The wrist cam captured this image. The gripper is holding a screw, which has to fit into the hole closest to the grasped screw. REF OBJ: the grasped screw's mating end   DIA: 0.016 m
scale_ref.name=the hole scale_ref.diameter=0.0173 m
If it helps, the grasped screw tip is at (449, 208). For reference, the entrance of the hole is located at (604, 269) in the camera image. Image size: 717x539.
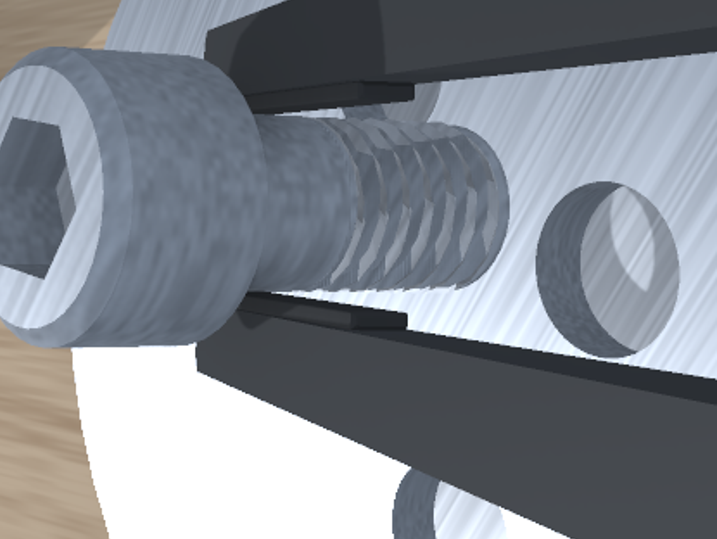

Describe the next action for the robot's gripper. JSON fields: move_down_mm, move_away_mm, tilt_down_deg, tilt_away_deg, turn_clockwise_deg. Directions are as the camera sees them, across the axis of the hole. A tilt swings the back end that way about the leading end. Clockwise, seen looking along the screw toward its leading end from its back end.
{"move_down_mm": 6.6, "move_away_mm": 0.4, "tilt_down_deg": 3, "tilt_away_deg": 1, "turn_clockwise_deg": 0}
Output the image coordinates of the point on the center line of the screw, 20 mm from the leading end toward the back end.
(278, 203)
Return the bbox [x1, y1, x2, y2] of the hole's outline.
[535, 181, 679, 358]
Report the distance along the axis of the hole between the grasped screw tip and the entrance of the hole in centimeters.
2.0 cm
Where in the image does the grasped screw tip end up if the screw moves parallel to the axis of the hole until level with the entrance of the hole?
(603, 202)
